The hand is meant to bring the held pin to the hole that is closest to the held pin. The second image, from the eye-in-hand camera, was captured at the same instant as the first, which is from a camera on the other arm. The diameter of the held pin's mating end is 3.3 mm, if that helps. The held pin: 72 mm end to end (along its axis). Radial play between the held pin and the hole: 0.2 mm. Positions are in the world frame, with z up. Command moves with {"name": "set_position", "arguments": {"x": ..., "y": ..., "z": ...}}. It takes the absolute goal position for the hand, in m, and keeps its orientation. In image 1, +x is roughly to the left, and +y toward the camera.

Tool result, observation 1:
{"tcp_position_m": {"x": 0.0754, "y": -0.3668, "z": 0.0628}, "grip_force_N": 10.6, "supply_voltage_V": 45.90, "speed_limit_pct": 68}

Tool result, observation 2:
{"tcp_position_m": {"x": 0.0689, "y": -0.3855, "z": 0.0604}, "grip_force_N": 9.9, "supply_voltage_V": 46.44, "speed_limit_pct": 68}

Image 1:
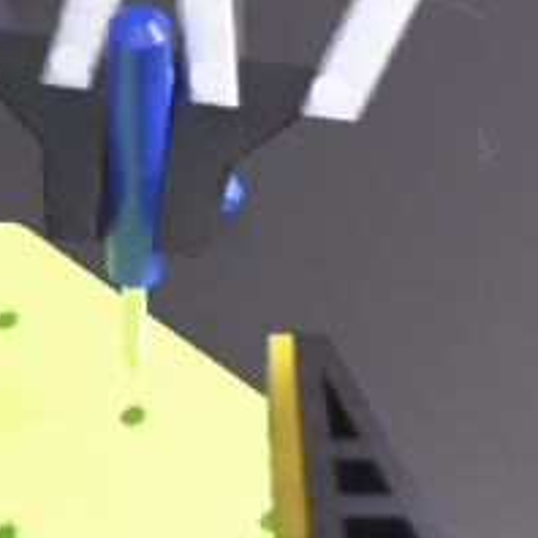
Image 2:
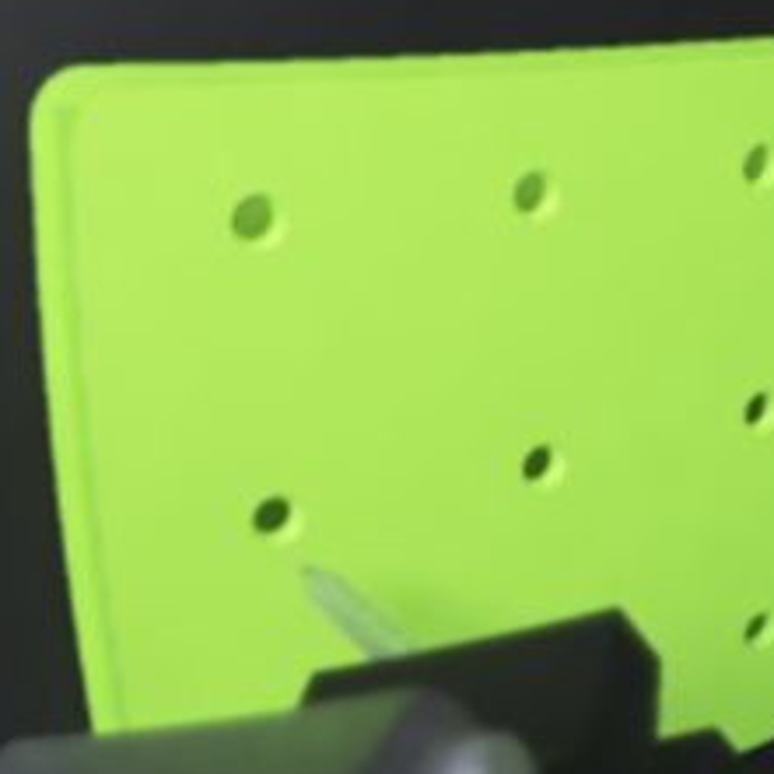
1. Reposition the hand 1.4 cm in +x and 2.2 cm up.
{"name": "set_position", "arguments": {"x": 0.0829, "y": -0.3855, "z": 0.0824}}

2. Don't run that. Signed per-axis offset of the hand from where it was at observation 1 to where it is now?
{"x": -0.0065, "y": -0.0187, "z": -0.0024}
